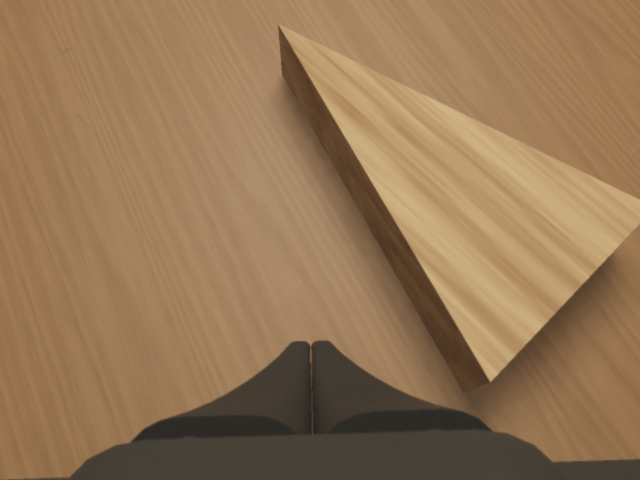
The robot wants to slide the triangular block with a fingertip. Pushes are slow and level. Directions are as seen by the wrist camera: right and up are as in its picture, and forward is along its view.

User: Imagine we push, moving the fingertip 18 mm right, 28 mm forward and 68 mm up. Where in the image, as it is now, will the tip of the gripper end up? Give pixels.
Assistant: (370, 103)

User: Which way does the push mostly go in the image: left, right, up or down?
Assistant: up

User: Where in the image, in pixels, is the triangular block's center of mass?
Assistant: (452, 207)

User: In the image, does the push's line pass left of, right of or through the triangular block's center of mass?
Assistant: Left of it

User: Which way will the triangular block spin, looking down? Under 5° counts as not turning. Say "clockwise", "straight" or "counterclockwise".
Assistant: clockwise

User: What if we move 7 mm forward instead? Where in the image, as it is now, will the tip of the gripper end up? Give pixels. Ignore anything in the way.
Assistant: (311, 343)

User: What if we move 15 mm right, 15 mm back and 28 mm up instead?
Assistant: (379, 237)

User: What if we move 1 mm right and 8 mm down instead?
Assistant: (315, 382)
